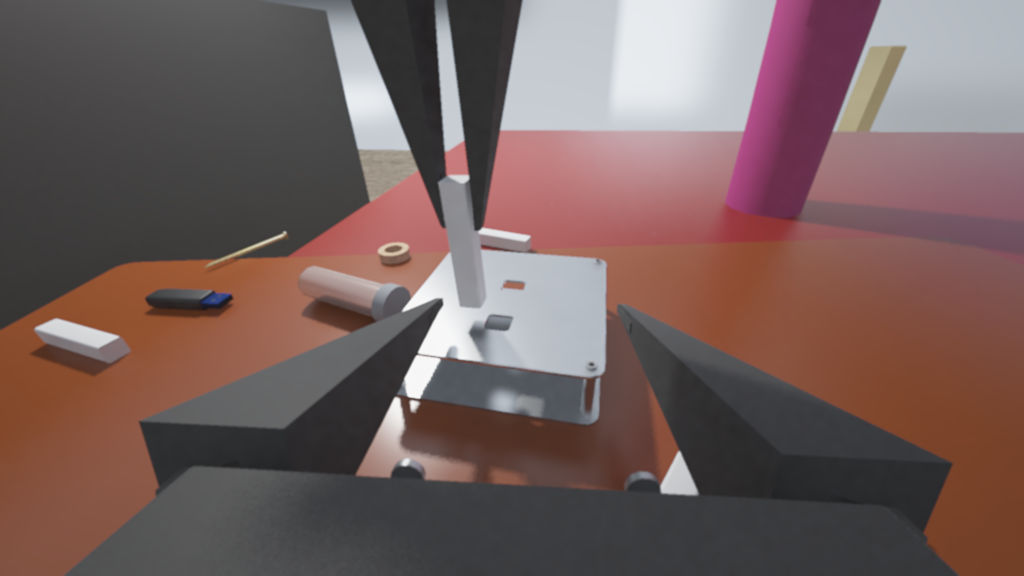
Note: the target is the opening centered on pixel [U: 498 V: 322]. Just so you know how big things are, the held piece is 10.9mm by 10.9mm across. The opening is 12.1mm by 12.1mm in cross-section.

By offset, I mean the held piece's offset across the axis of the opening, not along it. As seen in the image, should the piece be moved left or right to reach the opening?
Right

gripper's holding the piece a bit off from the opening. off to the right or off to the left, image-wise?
to the left

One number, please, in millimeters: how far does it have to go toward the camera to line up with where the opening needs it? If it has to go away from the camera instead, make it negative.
+5.6 mm

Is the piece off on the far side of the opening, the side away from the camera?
Yes

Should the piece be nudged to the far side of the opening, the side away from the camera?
No

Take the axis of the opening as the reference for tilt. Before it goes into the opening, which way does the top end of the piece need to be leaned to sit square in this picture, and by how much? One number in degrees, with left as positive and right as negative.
-2.3°
